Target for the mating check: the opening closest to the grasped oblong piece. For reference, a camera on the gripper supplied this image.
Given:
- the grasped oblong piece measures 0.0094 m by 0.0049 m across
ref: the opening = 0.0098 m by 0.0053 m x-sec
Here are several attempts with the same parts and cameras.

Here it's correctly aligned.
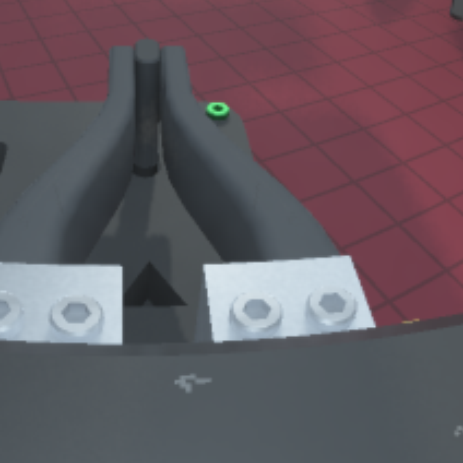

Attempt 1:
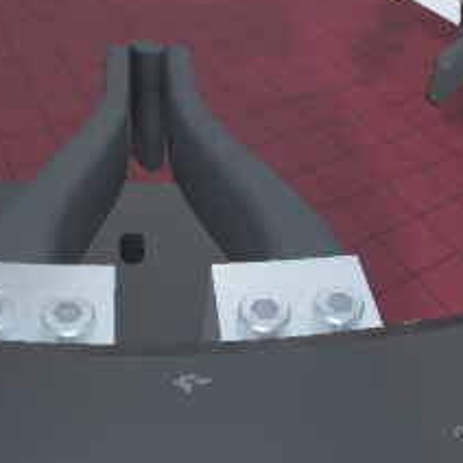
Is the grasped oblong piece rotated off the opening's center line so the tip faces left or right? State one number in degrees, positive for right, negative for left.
2

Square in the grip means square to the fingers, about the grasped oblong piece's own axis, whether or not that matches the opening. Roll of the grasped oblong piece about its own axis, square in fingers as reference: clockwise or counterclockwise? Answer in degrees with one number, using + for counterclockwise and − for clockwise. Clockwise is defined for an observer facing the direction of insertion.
22
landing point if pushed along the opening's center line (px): (145, 247)
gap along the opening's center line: 25.2 mm

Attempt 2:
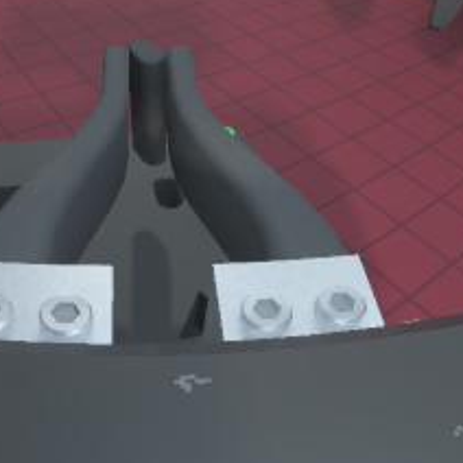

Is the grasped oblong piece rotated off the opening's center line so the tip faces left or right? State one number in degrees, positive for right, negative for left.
2

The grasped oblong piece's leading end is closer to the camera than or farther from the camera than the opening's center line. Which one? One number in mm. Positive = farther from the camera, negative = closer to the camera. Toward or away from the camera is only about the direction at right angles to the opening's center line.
1.1

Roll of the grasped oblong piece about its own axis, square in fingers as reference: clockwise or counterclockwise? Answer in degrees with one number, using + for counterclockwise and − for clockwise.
26
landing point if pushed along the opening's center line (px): (148, 188)
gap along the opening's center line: 9.5 mm

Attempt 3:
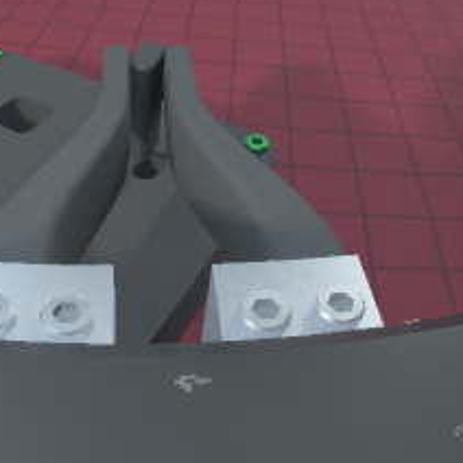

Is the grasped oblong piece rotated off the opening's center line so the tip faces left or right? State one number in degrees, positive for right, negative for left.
-1

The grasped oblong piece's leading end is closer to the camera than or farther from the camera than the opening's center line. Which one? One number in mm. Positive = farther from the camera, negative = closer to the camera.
0.6

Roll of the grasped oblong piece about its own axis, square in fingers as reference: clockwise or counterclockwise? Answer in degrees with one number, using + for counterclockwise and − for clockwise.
-25
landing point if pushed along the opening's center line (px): (142, 162)
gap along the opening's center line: 3.9 mm

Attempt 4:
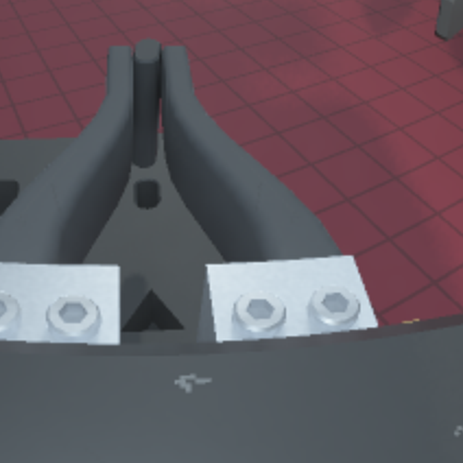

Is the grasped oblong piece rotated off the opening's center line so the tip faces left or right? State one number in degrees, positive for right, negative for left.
-4

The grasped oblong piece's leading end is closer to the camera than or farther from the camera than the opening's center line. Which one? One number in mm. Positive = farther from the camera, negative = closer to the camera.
-3.9

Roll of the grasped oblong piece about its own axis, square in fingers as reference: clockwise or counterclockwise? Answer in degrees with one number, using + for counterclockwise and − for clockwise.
-9
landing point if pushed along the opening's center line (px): (147, 204)
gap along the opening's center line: 13.8 mm
